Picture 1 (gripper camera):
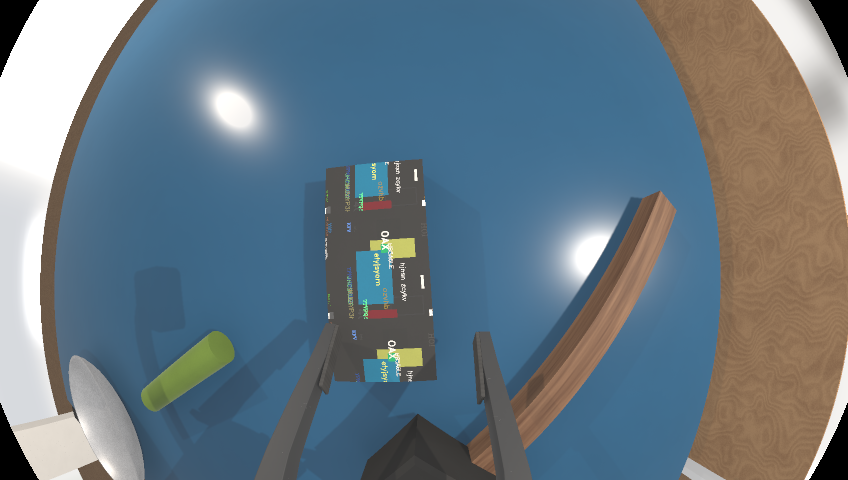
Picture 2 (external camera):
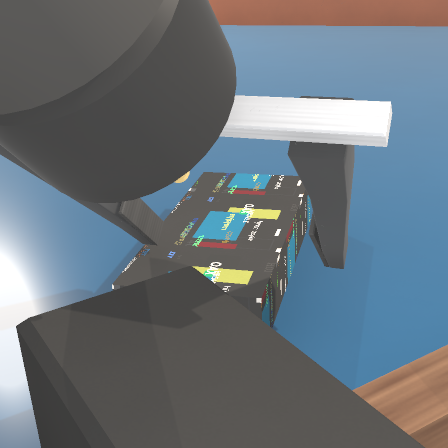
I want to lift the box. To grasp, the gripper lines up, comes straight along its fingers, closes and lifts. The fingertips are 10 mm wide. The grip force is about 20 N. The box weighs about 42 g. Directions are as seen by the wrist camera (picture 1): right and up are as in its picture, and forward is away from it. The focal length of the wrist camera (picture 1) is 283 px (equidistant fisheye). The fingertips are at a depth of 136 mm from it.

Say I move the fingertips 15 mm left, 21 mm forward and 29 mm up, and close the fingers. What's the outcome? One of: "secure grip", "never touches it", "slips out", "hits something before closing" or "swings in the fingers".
secure grip
